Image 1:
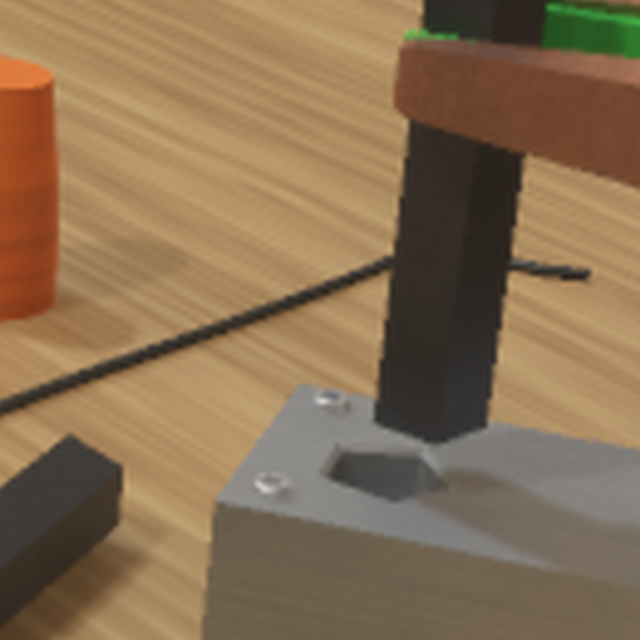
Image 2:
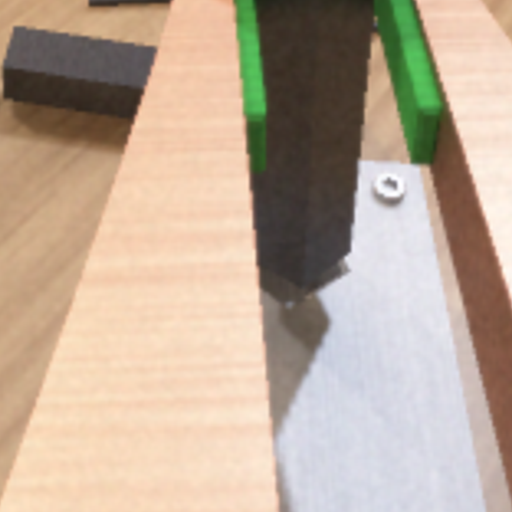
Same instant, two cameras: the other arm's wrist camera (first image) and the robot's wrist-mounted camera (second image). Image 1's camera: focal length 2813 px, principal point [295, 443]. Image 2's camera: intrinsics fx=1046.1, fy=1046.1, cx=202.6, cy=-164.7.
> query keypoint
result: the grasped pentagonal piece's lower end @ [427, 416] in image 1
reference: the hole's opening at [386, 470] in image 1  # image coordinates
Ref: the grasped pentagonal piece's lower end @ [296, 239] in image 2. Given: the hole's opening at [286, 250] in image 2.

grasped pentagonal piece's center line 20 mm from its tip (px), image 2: [301, 138]
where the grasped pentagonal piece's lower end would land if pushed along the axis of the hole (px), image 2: [290, 275]

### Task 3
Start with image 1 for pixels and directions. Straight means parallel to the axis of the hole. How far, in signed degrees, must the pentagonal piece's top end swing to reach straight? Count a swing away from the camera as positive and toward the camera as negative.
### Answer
+5°

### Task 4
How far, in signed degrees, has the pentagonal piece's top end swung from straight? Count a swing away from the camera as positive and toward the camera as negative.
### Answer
-5°
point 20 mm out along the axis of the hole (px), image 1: [405, 318]

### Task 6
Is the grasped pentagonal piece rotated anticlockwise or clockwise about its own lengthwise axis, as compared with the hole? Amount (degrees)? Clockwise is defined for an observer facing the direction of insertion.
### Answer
3° anticlockwise

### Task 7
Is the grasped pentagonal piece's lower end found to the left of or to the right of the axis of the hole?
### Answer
right
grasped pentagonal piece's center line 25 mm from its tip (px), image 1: [451, 229]
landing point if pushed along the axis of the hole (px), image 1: [419, 475]

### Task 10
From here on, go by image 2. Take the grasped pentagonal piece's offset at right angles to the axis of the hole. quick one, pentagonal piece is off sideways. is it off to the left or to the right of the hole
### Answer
to the right

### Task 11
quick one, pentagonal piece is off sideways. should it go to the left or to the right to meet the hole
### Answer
to the left
